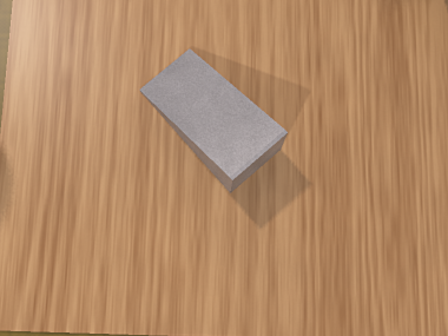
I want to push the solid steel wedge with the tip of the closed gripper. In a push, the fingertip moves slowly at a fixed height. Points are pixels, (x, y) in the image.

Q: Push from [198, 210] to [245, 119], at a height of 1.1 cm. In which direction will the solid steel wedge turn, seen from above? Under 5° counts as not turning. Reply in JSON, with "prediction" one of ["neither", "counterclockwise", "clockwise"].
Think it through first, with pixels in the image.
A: In the image, it goes mostly up.
The center of mass is at [223, 128].
The push's line passes right of the center of mass.
Pushing up, right of the center of mass, turns it counterclockwise.
Answer: {"prediction": "counterclockwise"}
